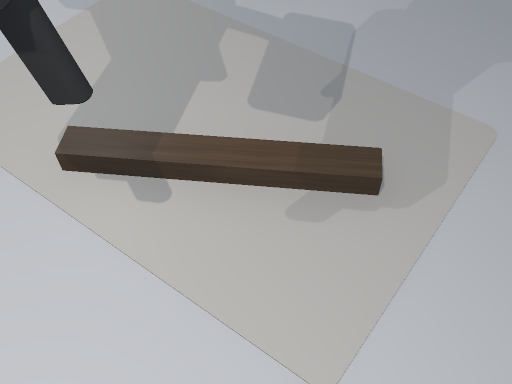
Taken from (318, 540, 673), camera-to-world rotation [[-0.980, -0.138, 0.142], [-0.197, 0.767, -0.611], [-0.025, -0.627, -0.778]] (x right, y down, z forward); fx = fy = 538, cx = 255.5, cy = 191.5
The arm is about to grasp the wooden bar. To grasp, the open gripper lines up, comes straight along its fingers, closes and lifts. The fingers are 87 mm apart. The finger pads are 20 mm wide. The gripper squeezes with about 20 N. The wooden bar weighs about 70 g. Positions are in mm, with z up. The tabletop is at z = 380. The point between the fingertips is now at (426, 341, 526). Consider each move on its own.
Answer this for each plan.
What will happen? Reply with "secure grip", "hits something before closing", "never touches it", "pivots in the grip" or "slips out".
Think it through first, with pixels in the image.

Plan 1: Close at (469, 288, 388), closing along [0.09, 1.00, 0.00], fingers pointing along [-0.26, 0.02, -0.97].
Open fingertips: (106, 188) and (155, 105)
Their height above the table: 8 mm
Way in: clear.
The fingers overlap it by 14 mm from their tips.
Width at the pads: 29 mm
Once gripped, the pads press on it about 5° from head-on.
Weight: about 70 g
Center of mass: (218, 159)
The pads can hold that.
Answer: secure grip

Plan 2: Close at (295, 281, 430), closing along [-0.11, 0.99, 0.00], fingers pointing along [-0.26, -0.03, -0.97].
Open fingertips: (384, 175) and (377, 79)
Their height above the table: 50 mm
Way in: clear.
Between the pads: nothing. They close 30 mm short of it.
Answer: never touches it

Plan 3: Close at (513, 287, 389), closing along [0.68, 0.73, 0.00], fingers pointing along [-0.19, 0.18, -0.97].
Open fingertips: (20, 160) and (128, 110)
Their height above the table: 9 mm
Way in: clear.
The fingers overlap it by 10 mm from their tips.
They meet a corner or a slope.
That's too steep for friction to hold.
Answer: slips out

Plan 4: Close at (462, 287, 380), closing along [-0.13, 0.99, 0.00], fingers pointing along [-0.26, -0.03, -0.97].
Open fingertips: (130, 196) and (154, 111)
Their height above the table: 0 mm
Way in: a finger hits the table at (144, 107).
Answer: hits something before closing

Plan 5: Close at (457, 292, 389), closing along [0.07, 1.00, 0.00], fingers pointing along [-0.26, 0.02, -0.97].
Open fingertips: (121, 193) and (167, 109)
Their height above the table: 9 mm
Way in: clear.
The fingers overlap it by 13 mm from their tips.
Width at the pads: 29 mm
Once gripped, the pads press on it about 5° from head-on.
Weight: about 70 g
Center of mass: (218, 159)
The pads can hold that.
Answer: secure grip
